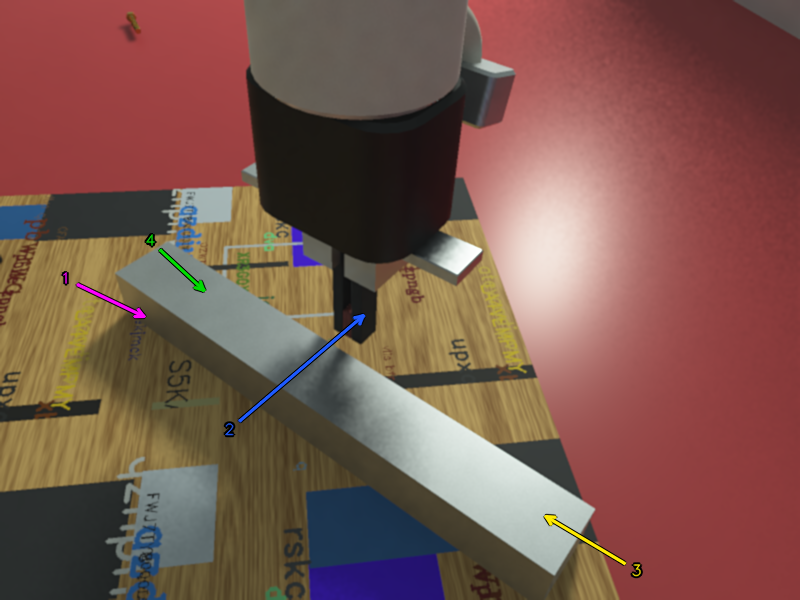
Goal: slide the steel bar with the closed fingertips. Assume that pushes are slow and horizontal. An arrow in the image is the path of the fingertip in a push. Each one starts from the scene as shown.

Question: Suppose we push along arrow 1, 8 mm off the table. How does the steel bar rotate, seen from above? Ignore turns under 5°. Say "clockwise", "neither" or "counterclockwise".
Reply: neither

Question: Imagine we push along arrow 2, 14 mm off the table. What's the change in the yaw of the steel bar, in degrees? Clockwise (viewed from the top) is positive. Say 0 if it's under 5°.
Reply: 31
